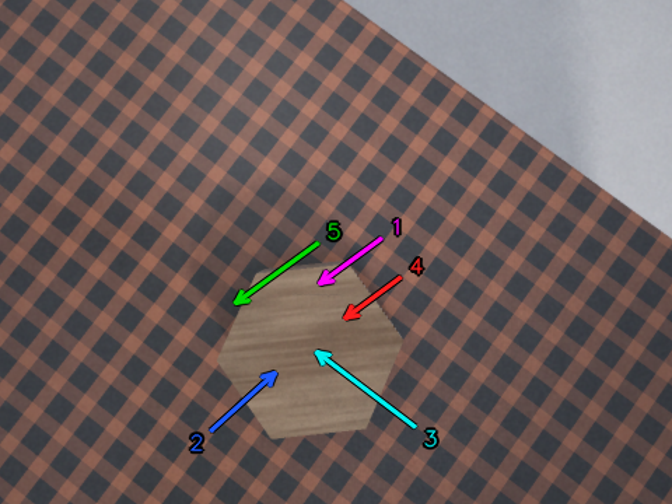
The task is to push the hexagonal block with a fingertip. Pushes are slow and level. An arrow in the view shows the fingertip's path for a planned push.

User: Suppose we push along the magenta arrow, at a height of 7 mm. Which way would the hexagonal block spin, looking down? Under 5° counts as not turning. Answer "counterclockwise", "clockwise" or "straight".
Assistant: counterclockwise
